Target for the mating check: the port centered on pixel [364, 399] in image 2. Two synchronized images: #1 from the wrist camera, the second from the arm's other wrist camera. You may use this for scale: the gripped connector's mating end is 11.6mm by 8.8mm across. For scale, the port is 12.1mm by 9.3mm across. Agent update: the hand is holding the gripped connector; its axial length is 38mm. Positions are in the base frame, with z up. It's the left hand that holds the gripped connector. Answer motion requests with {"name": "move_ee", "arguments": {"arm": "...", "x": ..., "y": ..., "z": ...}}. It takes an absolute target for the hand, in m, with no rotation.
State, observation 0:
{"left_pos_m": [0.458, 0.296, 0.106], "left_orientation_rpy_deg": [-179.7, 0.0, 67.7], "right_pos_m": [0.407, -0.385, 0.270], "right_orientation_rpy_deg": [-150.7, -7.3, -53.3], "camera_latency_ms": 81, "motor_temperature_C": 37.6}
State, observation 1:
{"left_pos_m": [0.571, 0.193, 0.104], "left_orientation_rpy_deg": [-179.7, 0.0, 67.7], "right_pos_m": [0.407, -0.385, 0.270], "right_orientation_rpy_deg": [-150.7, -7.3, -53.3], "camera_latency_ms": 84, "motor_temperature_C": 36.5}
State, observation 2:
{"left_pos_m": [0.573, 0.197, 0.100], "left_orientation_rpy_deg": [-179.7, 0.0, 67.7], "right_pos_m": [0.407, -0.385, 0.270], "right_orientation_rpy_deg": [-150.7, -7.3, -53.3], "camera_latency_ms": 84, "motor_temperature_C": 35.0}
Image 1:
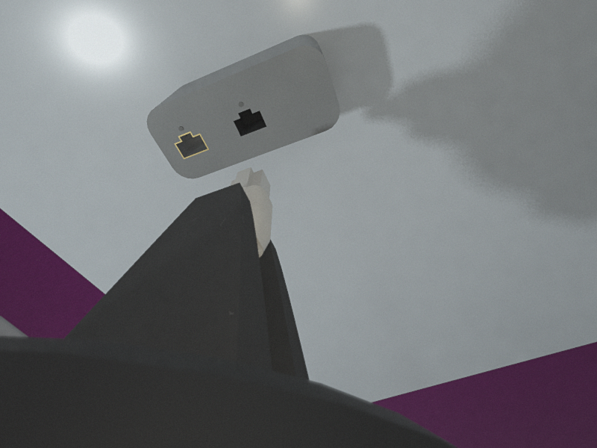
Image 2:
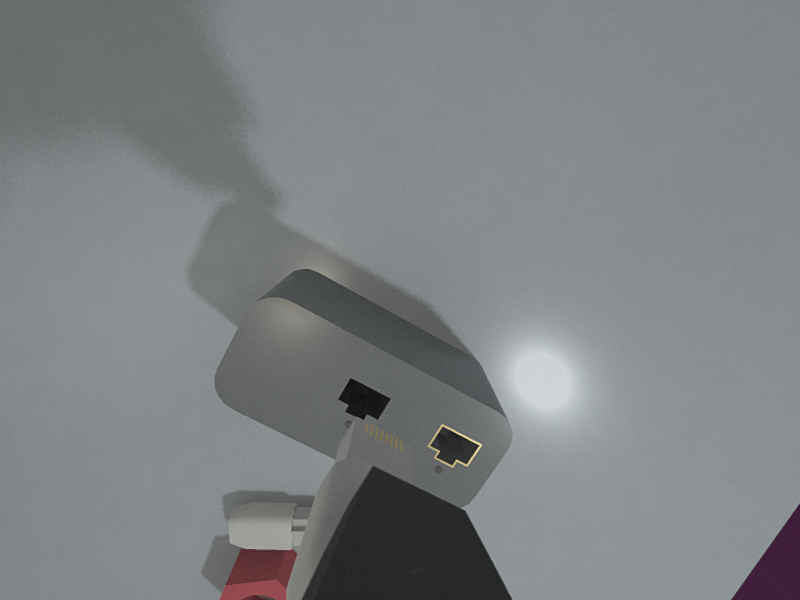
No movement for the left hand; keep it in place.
{"name": "move_ee", "arguments": {"arm": "left", "x": 0.573, "y": 0.197, "z": 0.100}}

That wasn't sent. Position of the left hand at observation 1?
[0.571, 0.193, 0.104]

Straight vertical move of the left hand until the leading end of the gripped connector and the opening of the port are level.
{"name": "move_ee", "arguments": {"arm": "left", "x": 0.573, "y": 0.197, "z": 0.064}}
